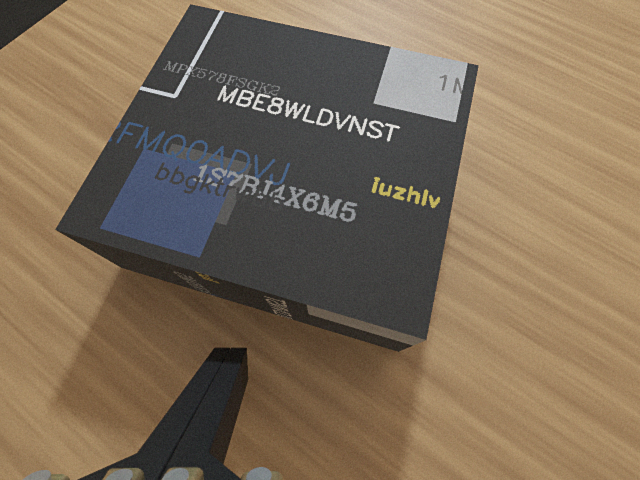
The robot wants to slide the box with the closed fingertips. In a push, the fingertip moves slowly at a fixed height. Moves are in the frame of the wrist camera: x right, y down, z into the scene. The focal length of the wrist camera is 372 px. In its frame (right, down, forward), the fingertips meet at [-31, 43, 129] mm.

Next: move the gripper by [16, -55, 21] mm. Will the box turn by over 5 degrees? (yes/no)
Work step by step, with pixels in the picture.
The push goes from [231, 364] to [282, 212].
In the picture, it goes mostly up.
The center of mass is at [290, 171]. Projected to the push's height, it's at [292, 182].
The push's line passes through the center of mass.
Pushing up, through the center of mass, slides it with almost no turn.
Answer: no
